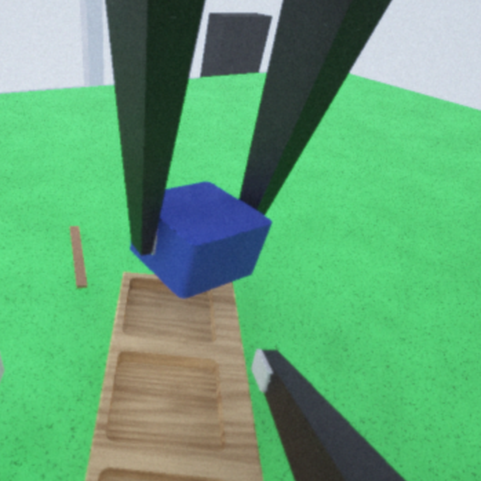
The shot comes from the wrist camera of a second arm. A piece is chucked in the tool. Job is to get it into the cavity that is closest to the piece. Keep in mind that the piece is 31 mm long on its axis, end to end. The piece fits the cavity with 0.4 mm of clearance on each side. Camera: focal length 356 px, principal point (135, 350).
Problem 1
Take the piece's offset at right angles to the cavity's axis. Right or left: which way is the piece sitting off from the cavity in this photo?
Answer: right

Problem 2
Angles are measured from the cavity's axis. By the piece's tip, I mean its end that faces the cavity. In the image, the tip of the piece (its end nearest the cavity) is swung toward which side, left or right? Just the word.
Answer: left

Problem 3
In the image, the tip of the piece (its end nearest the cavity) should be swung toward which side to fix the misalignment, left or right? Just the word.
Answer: right

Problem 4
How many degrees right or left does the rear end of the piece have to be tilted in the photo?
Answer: 2° left.

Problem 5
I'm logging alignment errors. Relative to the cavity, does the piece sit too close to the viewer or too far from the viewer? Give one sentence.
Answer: It sits too far from the viewer.

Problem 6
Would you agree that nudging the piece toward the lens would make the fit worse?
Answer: No

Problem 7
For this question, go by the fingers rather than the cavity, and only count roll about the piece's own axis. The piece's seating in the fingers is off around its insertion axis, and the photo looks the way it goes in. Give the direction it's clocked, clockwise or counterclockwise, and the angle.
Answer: counterclockwise, 8°

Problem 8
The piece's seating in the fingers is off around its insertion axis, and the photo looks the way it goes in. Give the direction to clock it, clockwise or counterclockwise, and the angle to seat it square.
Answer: clockwise, 8°
